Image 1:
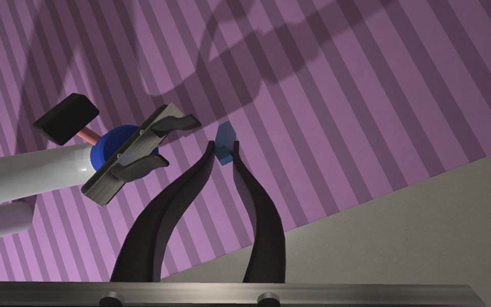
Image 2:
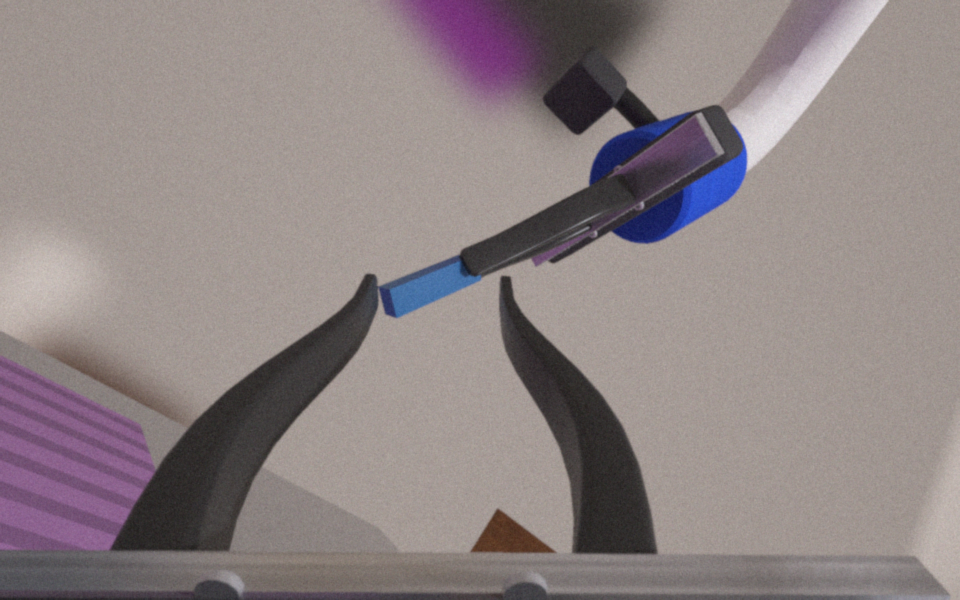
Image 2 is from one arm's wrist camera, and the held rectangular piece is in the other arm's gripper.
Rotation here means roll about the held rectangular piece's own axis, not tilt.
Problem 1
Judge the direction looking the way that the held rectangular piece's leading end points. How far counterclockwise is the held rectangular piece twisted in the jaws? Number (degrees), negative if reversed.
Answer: 29

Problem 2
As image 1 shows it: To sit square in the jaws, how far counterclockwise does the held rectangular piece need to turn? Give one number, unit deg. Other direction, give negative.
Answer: -29

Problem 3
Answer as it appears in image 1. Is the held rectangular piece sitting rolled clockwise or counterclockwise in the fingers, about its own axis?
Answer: Counterclockwise

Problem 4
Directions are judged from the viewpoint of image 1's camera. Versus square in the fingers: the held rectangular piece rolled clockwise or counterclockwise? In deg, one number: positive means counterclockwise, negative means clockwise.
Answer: 29
